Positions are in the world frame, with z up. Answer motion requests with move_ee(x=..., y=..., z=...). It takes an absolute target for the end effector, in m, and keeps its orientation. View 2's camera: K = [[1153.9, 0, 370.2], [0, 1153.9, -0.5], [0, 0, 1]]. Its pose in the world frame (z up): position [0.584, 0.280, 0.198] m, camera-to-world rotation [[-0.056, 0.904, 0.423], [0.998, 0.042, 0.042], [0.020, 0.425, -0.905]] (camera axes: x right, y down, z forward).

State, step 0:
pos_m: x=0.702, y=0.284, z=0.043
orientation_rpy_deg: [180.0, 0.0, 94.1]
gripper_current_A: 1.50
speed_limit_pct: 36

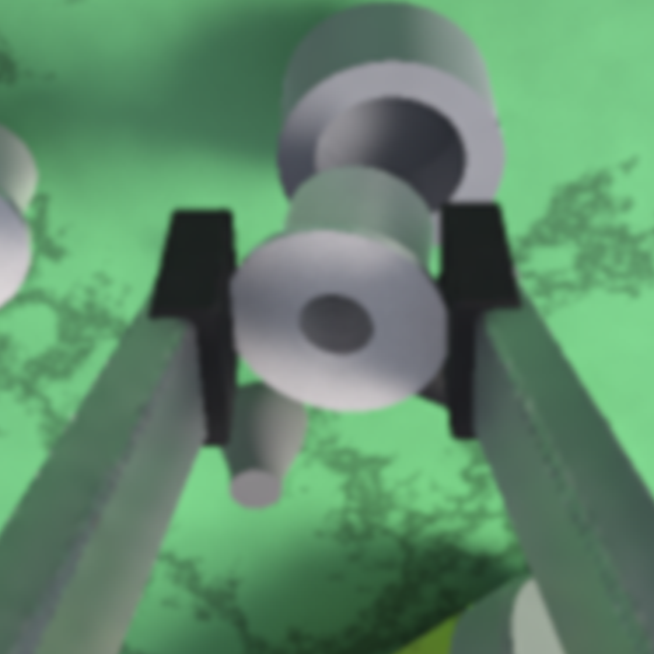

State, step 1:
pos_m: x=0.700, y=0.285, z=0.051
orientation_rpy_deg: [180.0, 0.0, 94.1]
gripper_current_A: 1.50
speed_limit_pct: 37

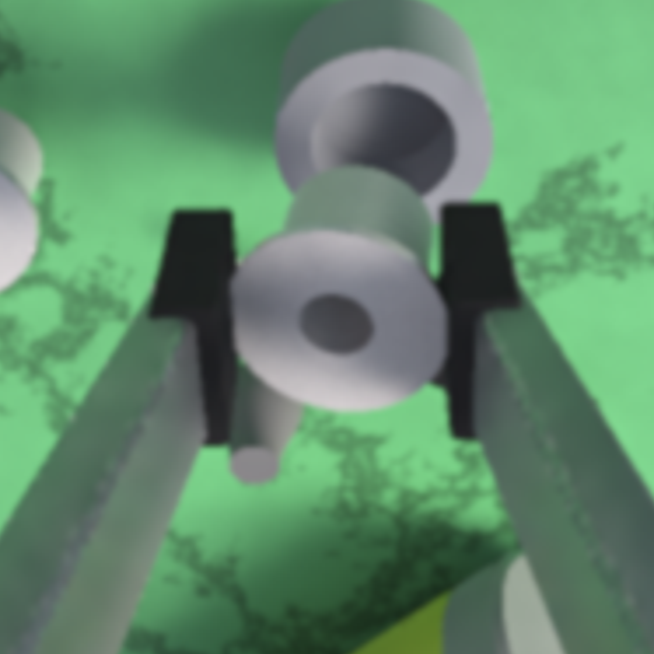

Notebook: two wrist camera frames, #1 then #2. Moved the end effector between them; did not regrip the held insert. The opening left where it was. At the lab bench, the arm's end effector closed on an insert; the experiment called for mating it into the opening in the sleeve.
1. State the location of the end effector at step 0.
x=0.702, y=0.284, z=0.043
